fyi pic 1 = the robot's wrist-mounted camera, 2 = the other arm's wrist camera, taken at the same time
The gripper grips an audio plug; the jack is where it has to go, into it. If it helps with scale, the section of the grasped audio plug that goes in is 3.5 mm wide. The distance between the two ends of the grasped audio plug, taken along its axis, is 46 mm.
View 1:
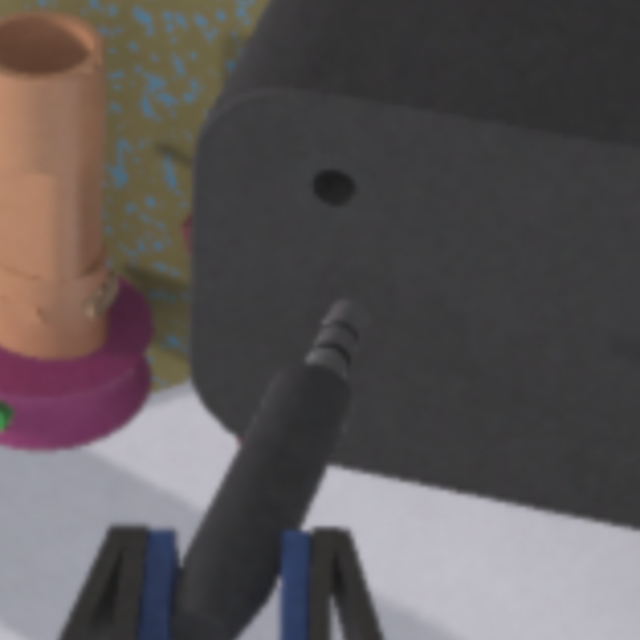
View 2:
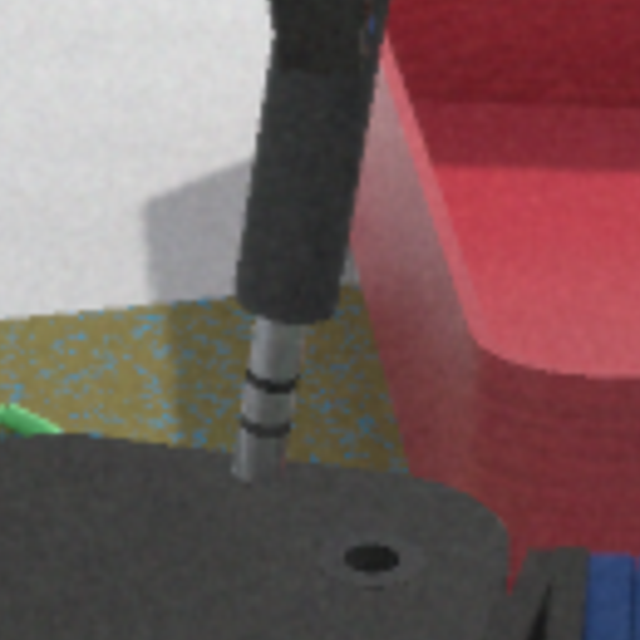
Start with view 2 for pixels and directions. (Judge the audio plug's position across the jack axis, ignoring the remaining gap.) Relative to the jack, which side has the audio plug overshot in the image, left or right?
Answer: Left
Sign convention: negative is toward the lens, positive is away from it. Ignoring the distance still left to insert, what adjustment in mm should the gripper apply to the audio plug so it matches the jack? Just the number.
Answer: 2.3
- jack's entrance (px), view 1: [334, 187]
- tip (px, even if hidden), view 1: [351, 313]
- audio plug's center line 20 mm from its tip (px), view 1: [292, 438]
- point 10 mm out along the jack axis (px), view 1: [306, 253]
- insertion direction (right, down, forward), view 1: [0.27, -0.62, 0.73]
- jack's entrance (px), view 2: [371, 559]
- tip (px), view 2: [256, 478]
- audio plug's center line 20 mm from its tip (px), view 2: [298, 219]
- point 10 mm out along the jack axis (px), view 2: [376, 434]
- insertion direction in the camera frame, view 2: [-0.07, 0.89, 0.45]
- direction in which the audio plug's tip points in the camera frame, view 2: [-0.19, 0.87, 0.45]
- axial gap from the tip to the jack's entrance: 7.5 mm
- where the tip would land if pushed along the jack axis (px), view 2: [253, 572]
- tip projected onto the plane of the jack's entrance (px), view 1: [371, 264]
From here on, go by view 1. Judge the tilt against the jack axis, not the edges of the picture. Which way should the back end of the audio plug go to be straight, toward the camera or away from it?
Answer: Away from the camera, by 6°.
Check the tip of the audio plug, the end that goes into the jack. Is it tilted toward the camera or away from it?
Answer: Away from it
